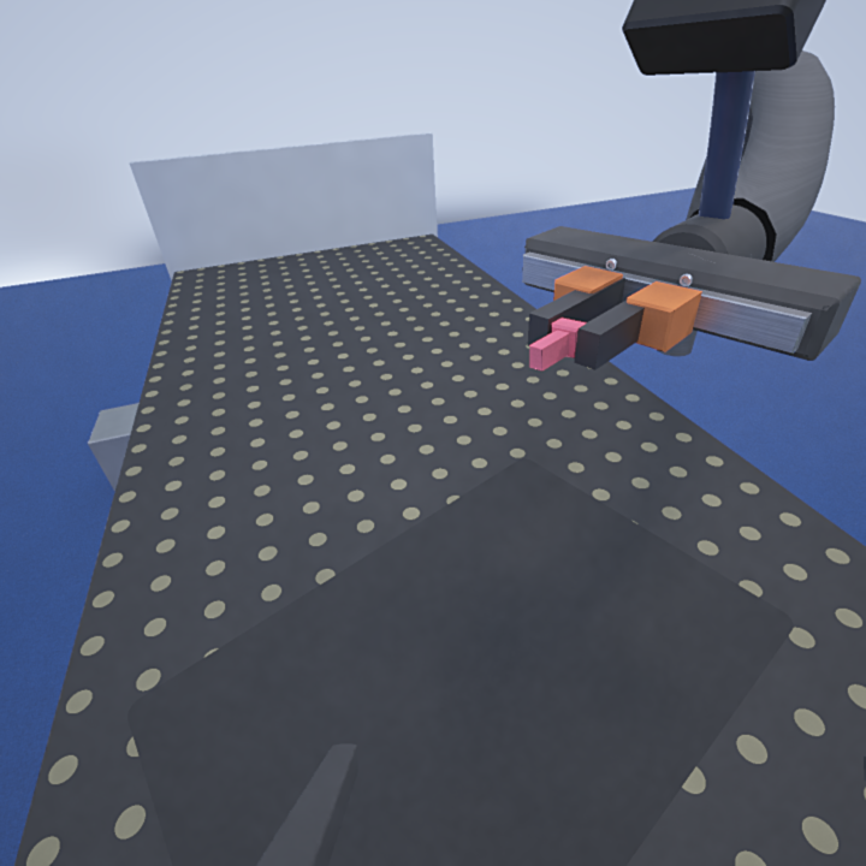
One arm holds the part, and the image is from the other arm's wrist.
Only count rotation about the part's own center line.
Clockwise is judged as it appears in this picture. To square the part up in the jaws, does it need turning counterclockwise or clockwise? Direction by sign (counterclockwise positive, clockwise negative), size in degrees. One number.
-5.0

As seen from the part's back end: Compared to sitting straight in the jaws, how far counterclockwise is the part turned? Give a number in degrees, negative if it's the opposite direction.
-5.0

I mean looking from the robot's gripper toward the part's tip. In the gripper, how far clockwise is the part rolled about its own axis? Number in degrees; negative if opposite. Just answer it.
5.0

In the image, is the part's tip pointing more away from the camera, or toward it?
Toward
